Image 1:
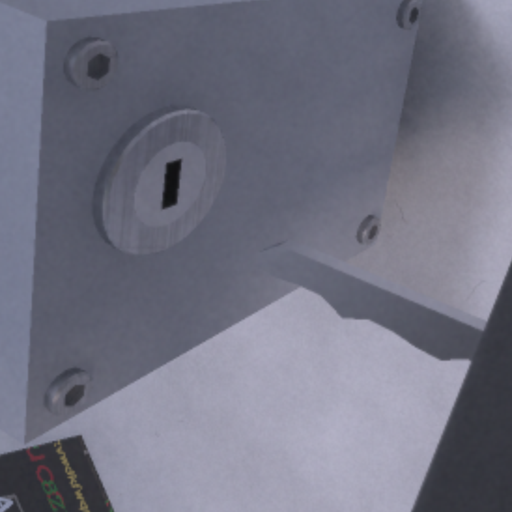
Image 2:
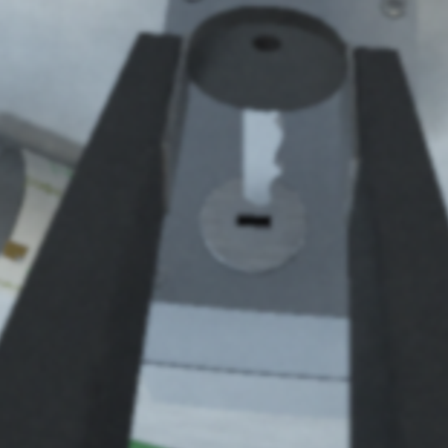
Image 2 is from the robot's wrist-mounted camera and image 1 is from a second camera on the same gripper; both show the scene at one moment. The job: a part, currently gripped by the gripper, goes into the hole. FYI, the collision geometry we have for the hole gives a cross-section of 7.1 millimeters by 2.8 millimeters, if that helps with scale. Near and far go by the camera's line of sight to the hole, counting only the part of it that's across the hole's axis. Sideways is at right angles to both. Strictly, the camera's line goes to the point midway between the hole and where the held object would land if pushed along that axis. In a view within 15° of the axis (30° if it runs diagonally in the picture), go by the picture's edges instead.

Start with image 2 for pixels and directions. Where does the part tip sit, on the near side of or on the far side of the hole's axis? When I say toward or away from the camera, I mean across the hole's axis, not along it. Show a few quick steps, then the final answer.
Image 2: leading end at (262, 200), hole at (253, 221)
Image 1: leading end at (262, 256), hole at (171, 184)
Let g be the gap along the axis, d the offset away from image 2's camera, and s the offset to the right in image 2
s ≈ 1.4 mm
In image 2 it looks 3.9 mm out along the axis: 0.38 g + 0.92 d - 0.01 s = 3.9
In image 1 it looks 13.7 mm out along the axis: 0.78 g + 0.51 d + 0.36 s = 13.7
Solving: g = 19.4 mm, d = -3.7 mm
So: near side

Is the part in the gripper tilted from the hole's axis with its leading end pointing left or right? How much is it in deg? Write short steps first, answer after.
Leading end at (262, 200)
50 mm back along its center line: (267, 39)
If it were straight, that would be at (272, 51)
The difference has a component of 5.5 px left
At about 7.4 px/mm, that's 5.5 / 7.4 = 0.7 mm
Its rear end leans asin(0.7 / 50) = 1° that way, so its leading end points right
So: right, 1°

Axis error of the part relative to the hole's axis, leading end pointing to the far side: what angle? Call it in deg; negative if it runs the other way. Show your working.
Leading end at (262, 200)
50 mm back along its center line: (267, 39)
If it were straight, that would be at (272, 51)
The difference has a component of 11.8 px to the far side
At about 6.18 px/mm, that's 11.8 / 6.18 = 1.9 mm
Its rear end leans asin(1.9 / 50) = 2° that way, so its leading end points to the near side
So: -2

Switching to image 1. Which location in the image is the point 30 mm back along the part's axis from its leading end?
(473, 346)

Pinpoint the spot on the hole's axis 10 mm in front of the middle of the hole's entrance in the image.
(228, 210)

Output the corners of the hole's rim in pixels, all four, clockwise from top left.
(165, 163), (181, 158), (176, 204), (160, 210)

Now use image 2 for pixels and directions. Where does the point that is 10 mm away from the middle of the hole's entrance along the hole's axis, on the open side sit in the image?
(254, 201)

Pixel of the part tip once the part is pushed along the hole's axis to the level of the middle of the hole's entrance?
(260, 239)

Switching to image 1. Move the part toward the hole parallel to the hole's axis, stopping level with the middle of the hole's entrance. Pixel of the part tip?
(148, 201)

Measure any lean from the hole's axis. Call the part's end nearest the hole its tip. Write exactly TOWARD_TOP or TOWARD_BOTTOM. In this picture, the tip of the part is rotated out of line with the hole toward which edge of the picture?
TOWARD_BOTTOM
